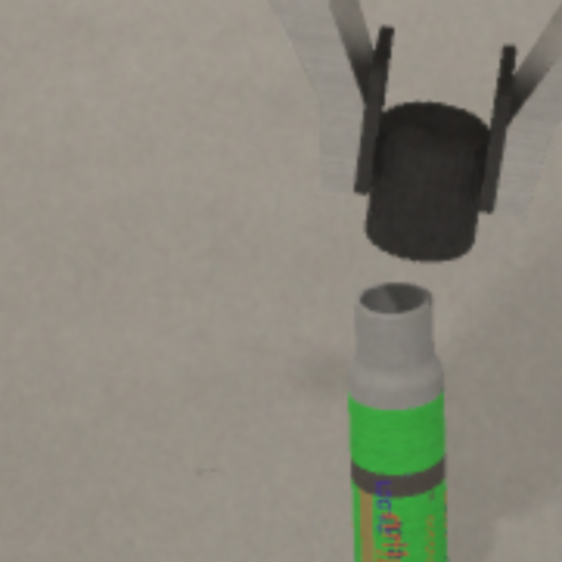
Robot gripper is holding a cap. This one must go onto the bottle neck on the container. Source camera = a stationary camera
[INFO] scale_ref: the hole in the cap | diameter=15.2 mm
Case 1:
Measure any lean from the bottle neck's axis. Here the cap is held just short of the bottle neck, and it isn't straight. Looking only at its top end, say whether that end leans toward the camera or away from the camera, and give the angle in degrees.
Toward the camera, 4°

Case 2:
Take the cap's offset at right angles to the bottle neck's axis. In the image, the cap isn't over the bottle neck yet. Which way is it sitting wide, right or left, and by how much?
Right, 5 mm

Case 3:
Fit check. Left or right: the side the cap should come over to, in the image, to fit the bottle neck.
Left

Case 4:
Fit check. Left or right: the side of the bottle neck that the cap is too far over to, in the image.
Right

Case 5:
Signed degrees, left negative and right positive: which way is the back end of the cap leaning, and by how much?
+8°

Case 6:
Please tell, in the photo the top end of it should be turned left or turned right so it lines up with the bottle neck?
left

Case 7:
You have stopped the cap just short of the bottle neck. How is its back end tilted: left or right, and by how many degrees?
Right, 8°
